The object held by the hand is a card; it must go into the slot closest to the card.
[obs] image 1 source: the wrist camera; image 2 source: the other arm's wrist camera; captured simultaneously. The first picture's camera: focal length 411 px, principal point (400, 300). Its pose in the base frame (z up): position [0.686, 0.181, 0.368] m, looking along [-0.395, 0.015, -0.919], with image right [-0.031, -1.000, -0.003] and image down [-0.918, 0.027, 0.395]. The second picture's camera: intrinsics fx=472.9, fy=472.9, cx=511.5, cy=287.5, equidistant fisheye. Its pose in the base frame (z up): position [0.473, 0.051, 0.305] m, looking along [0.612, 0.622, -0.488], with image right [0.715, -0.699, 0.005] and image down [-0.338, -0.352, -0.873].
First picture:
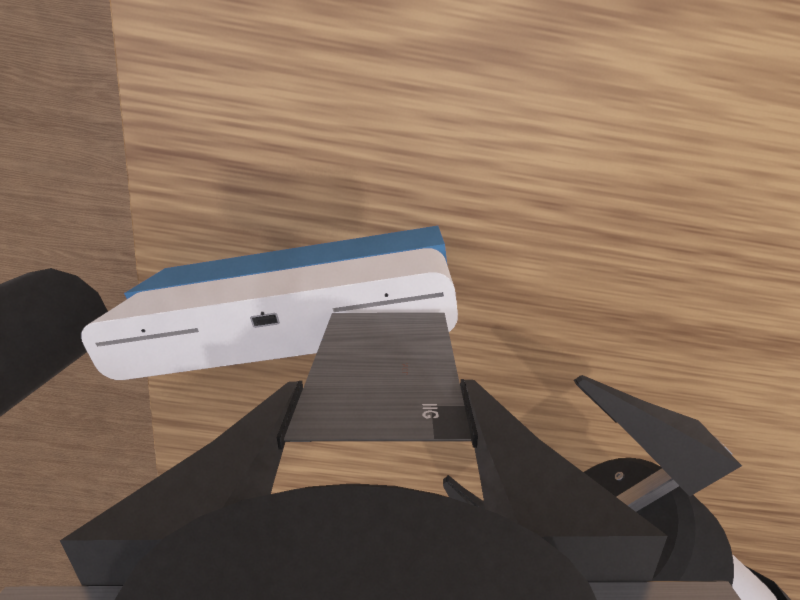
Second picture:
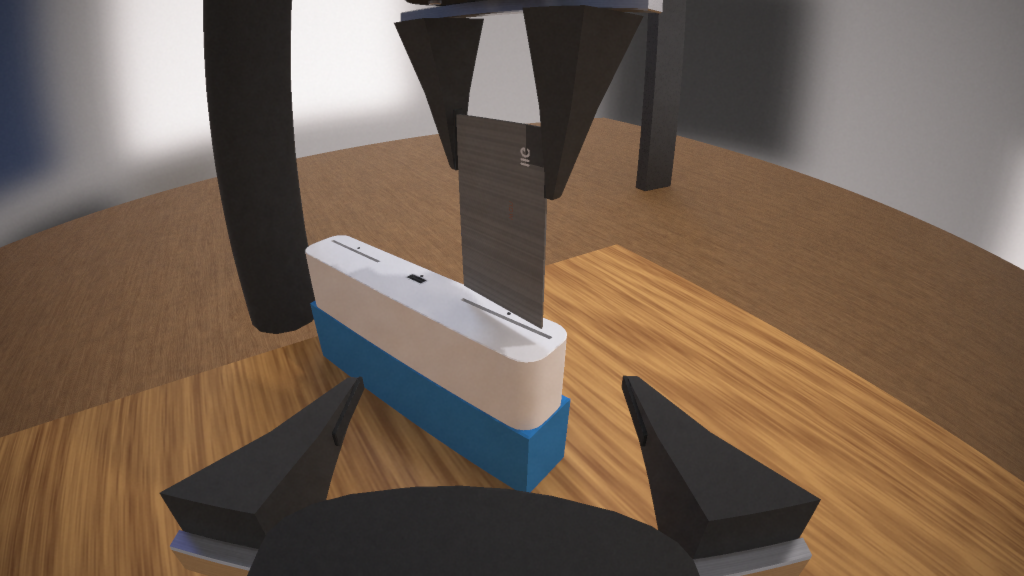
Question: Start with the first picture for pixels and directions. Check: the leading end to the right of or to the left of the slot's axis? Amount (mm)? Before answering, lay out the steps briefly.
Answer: Leading end at (388, 313), slot at (387, 302)
Gap along the axis ≈ 7.7 mm
Pushed straight in, it lands at (388, 306)
Its miss has a component of 1.1 px right
Scale that way ≈ 2.02 px/mm
Offset = 1.1 / 2.02 = 0.5 mm
Final answer: Right, 0.5 mm

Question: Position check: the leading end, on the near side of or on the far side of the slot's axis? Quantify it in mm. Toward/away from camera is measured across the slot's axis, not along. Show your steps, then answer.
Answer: The first picture: leading end at (388, 313), slot at (387, 302)
The second picture: leading end at (500, 305), slot at (503, 317)
Let g be the gap along the axis, d the offset away from the first picture's camera, and s the offset to the right in the first picture
s ≈ 0.5 mm
In the first picture it looks 5.2 mm out along the axis: 0.4 g + 0.92 d = 5.2
In the second picture it looks 5.5 mm out along the axis: 0.84 g - 0.33 d - 0.43 s = 5.5
Solving: g = 7.7 mm, d = 2.3 mm
Final answer: Far side, 2.3 mm

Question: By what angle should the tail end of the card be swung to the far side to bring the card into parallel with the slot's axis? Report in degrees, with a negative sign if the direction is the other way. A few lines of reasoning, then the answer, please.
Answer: If it were straight, the card would be seen about 25° from end-on
It's seen about 25° from end-on
Its tail end leans 25 - 25 = 0°
Final answer: 0

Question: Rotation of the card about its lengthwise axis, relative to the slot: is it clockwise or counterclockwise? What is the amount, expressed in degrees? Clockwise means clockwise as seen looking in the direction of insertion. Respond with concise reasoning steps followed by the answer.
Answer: Across its leading end, its midline runs from (334, 313) to (441, 312)
Matched to the slot, that would run from (336, 320) to (441, 305)
So it's rolled about 8° clockwise
Final answer: Clockwise, 8°

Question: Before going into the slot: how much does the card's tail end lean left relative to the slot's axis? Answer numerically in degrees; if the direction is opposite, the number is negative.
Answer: 0
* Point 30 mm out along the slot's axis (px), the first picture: (385, 330)
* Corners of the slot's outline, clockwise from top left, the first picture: (332, 308), (443, 292), (444, 296), (333, 312)
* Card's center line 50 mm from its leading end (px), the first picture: (383, 371)
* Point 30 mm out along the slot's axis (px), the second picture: (503, 261)
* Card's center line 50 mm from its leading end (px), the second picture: (498, 204)
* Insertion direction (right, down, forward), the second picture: [-0.01, 0.87, 0.49]
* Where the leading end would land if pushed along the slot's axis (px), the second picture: (500, 319)

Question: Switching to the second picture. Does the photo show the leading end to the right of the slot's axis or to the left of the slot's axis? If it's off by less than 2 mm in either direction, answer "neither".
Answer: neither
